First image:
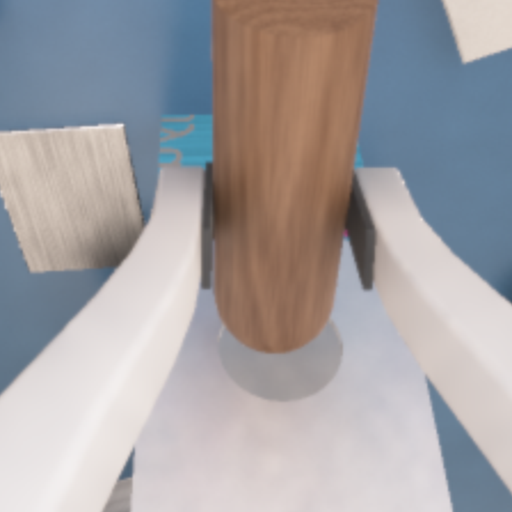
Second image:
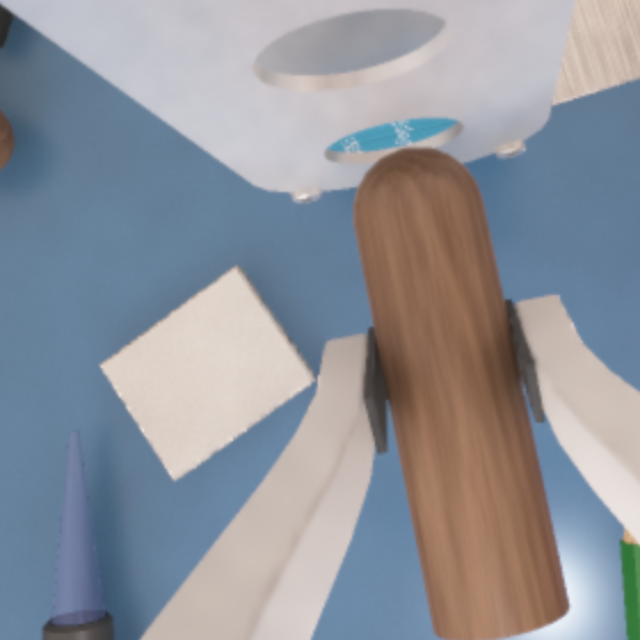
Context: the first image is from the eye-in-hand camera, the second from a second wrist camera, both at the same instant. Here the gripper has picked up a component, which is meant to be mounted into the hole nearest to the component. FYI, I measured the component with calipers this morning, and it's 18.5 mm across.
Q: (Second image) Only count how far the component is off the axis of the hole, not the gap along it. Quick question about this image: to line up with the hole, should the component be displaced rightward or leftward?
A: It should be displaced leftward.
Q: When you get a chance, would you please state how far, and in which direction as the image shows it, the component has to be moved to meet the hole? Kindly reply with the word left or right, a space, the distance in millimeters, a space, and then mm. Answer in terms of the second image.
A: left 1.3 mm
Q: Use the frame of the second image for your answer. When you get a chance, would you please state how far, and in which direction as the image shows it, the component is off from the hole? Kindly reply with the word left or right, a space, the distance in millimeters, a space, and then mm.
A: right 1.3 mm
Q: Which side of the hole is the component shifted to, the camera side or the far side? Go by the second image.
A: The far side, 2.9 mm.
